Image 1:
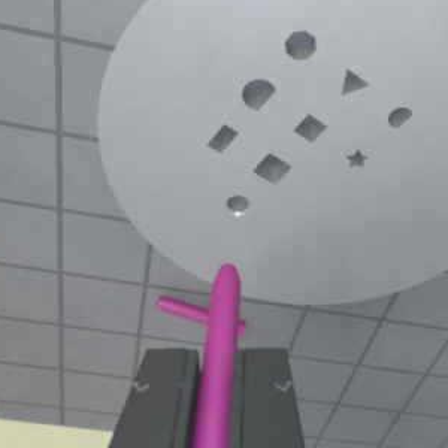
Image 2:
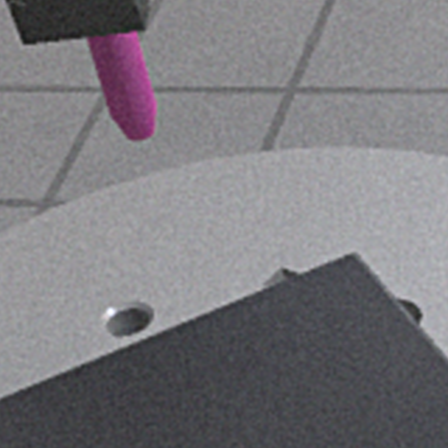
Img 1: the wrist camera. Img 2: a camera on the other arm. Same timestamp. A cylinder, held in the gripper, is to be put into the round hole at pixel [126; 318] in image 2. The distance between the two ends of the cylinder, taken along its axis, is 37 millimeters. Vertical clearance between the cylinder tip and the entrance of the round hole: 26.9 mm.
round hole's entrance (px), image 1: (238, 205)
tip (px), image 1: (228, 269)
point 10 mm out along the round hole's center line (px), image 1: (235, 234)
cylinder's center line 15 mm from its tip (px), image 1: (221, 345)
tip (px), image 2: (140, 132)
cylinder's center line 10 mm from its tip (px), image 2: (118, 58)
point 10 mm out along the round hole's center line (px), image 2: (106, 255)
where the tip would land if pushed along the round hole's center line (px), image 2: (191, 312)
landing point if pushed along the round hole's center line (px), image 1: (237, 181)
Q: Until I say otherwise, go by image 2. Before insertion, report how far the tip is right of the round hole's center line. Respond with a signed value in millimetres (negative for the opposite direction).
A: +7.8
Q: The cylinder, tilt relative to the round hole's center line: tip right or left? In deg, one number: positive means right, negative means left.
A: 0
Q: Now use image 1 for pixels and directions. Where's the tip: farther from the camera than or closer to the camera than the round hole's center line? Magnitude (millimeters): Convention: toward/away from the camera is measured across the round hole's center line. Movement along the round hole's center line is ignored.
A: 8.1 mm closer
